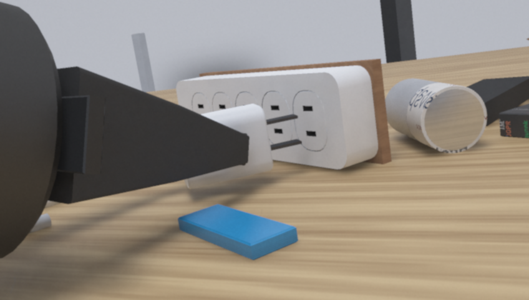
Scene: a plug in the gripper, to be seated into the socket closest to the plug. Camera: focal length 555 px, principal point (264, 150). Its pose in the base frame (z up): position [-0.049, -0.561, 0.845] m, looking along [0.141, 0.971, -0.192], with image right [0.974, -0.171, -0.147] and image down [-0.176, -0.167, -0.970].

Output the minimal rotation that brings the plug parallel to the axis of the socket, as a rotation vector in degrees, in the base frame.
[-1, 1, 20]

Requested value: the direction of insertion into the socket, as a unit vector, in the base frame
[0.90, 0.43, 0.00]

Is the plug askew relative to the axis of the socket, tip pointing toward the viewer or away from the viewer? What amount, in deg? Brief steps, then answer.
If it were straight, the plug would be seen about 53° from end-on
It's seen about 73° from end-on
Its tail end leans 73 - 53 = 20° away from the viewer, so its tip points toward the viewer
So: Toward, 20°

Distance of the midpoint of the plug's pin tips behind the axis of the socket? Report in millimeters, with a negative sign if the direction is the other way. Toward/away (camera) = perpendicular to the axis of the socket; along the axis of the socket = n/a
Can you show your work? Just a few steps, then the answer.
Tip at (298, 128), socket at (309, 121)
Gap along the axis ≈ 7.5 mm
Pushed straight in, it lands at (309, 125)
Its miss has a component of 0.9 px away from the viewer
Scale that way ≈ 1.26 px/mm
Offset = 0.9 / 1.26 = 0.7 mm
So: +0.7

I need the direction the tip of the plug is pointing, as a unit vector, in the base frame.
[1.00, 0.10, 0.02]
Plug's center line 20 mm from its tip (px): (259, 137)
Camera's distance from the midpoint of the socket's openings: 27.7 cm
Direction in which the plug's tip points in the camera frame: [0.95, -0.21, 0.23]
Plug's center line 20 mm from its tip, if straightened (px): (265, 137)
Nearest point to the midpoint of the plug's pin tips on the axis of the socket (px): (297, 124)
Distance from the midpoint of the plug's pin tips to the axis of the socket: 2.2 mm
